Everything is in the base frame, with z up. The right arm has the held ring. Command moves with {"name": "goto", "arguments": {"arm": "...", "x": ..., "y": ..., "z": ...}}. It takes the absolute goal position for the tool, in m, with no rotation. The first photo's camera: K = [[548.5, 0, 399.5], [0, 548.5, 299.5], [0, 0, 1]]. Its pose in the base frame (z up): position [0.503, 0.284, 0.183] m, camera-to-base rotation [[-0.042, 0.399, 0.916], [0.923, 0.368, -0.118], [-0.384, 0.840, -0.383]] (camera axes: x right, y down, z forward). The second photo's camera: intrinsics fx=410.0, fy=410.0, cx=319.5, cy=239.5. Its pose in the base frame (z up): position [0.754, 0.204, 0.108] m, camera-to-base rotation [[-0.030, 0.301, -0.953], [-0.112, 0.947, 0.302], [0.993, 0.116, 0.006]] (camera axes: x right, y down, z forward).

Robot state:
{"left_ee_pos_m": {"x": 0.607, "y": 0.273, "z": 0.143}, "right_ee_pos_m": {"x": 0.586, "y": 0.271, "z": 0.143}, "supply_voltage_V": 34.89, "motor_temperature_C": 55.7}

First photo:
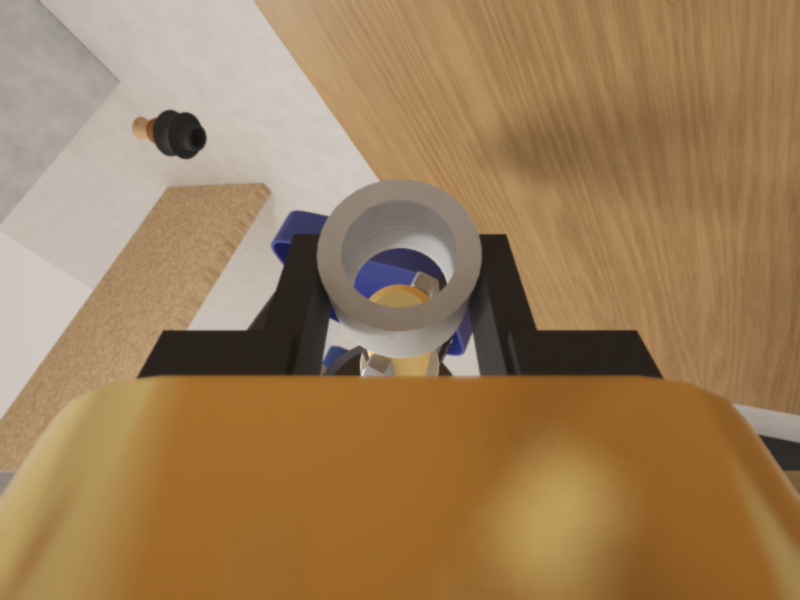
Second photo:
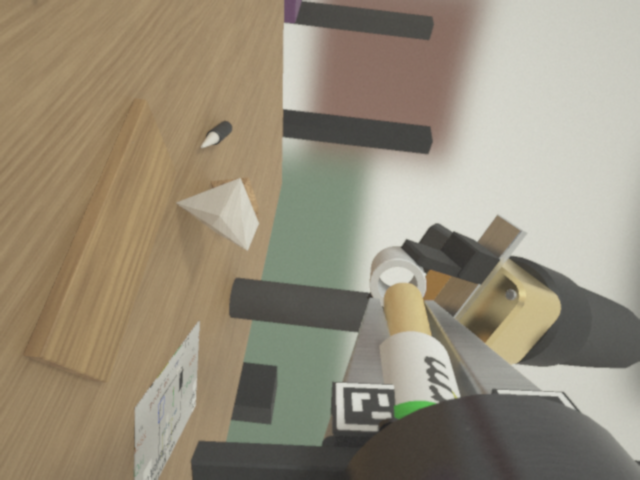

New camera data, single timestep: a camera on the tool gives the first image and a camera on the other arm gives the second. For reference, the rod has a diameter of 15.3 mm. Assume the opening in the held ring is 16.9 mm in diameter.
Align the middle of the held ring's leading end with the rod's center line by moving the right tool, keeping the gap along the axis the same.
{"name": "goto", "arguments": {"arm": "right", "x": 0.586, "y": 0.271, "z": 0.145}}
